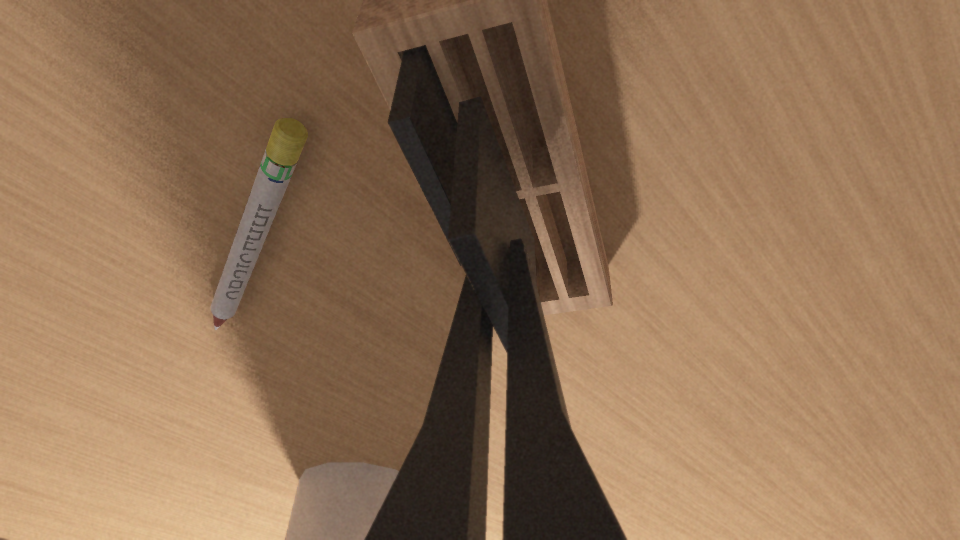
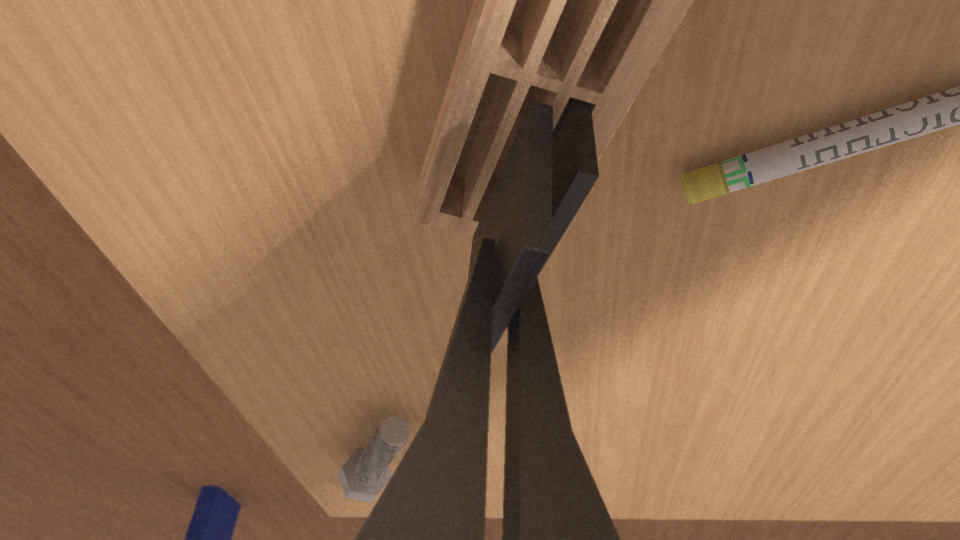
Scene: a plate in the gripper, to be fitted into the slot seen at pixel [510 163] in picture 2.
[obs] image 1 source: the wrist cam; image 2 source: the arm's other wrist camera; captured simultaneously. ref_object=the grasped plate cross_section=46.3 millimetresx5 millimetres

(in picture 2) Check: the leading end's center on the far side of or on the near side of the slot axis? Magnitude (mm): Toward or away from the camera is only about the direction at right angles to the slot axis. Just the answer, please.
near side, 7.1 mm
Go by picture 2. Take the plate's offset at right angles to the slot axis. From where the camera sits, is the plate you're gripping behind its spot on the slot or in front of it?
In front
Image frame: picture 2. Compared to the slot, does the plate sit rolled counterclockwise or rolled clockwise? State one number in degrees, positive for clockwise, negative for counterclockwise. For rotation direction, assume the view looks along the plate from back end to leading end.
-1
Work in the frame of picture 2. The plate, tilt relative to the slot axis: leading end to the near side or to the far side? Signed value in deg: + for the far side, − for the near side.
-1
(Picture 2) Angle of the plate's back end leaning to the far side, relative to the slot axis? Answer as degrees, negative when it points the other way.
1
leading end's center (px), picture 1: [500, 178]
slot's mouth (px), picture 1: [484, 123]
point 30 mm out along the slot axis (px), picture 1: [479, 207]
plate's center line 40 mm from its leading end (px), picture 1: [500, 308]
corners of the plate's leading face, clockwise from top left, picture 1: [459, 101], [480, 95], [534, 240], [516, 243]
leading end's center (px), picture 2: [508, 178]
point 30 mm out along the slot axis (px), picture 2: [508, 247]
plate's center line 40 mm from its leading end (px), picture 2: [498, 313]
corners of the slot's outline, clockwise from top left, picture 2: [530, 84], [557, 93], [494, 226], [472, 220]
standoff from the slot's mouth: 13.9 mm
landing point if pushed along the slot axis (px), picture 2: [509, 142]
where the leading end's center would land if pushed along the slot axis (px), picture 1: [502, 141]
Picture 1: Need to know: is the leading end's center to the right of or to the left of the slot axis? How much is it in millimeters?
right, 4.6 mm
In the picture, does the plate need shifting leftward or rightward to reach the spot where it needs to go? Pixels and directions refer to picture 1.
It needs shifting leftward.
